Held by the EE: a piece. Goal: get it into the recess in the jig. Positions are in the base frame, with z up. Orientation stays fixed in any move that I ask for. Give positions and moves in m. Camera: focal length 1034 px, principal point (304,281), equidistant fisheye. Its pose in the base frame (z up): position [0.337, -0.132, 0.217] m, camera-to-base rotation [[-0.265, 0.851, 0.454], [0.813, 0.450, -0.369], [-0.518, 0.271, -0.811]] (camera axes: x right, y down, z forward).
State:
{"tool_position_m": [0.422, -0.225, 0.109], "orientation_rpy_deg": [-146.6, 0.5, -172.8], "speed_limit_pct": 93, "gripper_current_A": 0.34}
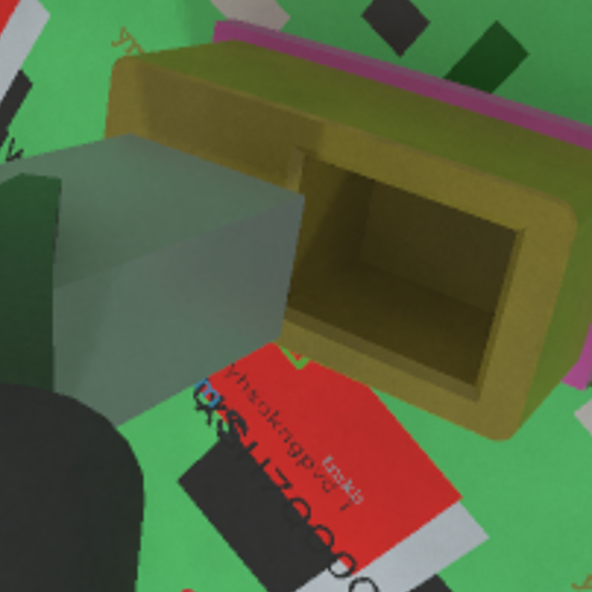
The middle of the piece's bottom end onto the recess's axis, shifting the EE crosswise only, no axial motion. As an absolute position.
[0.420, -0.194, 0.109]
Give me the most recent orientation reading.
[-146.6, 0.5, -172.8]
